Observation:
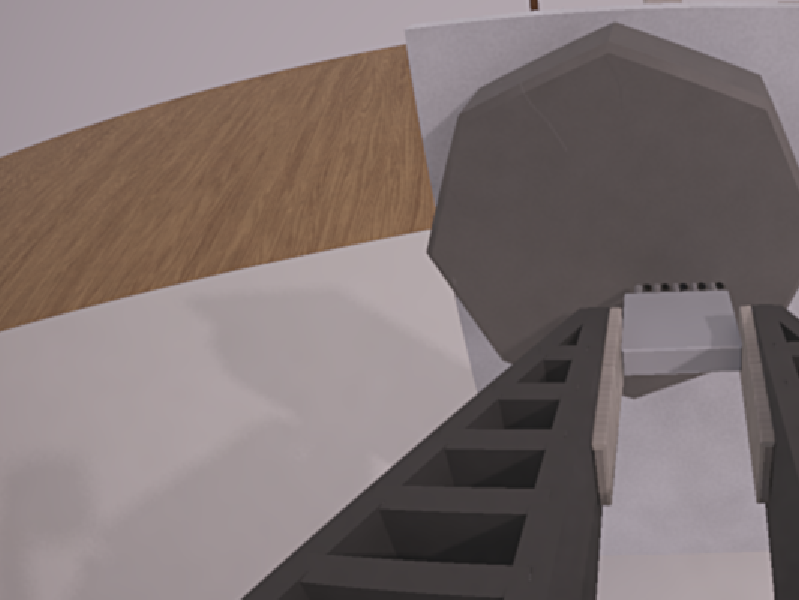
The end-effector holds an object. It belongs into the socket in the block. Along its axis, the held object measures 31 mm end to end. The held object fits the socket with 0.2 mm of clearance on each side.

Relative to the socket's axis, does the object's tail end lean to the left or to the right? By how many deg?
right, 2°
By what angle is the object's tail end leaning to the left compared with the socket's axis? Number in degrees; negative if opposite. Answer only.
-2
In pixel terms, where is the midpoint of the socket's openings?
[682, 287]
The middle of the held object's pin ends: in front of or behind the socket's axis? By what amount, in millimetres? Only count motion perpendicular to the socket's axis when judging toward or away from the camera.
in front, 1.3 mm
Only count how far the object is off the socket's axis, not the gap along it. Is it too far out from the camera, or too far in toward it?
Too far in toward the camera, 1.3 mm.
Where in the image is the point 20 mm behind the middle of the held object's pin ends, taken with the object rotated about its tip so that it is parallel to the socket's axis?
[676, 350]
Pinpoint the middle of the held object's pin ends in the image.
[674, 286]
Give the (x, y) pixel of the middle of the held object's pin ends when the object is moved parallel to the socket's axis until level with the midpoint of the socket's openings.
[674, 282]
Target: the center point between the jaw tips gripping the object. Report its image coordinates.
[680, 334]
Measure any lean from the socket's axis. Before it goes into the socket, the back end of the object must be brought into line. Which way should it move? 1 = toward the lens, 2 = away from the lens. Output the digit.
2
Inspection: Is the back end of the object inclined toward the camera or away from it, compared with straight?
The back end is inclined 10° toward the camera.
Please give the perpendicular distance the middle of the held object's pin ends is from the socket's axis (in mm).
2.0 mm
